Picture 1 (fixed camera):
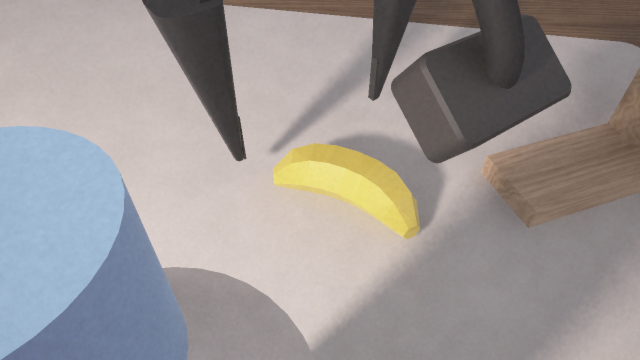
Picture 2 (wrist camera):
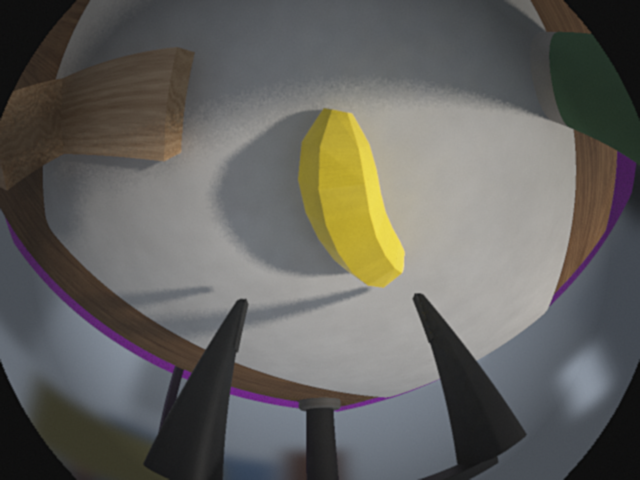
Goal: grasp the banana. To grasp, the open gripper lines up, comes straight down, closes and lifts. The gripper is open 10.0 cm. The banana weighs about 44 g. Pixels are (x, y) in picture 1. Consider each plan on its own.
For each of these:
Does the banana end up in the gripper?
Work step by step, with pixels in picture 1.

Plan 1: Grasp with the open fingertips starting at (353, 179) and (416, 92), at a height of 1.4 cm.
Way in: a finger hits the banana at (350, 162).
Answer: No

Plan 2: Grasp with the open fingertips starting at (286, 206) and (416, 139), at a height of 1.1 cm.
Way in: clear.
The fingers overlap it by 1.6 cm from their tips.
Width at the pads: 3.4 cm
Once gripped, the pads press on it about 5° from head-on.
Weight: about 44 g
Center of mass: (348, 181), 0.6 cm horizontally from the middle of where it's gripped
The pads can hold that.
Answer: Yes

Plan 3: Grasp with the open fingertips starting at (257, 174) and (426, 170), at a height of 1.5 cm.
Way in: clear.
The fingers overlap it by 1.2 cm from their tips.
They meet a corner or a slope.
That's too steep for friction to hold.
Answer: No

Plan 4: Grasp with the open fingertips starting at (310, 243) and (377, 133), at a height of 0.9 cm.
Way in: clear.
The fingers overlap it by 1.8 cm from their tips.
Width at the pads: 3.1 cm
Once gripped, the pads press on it head-on.
Weight: about 44 g
Center of mass: (348, 181), 0.3 cm horizontally from the middle of where it's gripped
The pads can hold that.
Answer: Yes
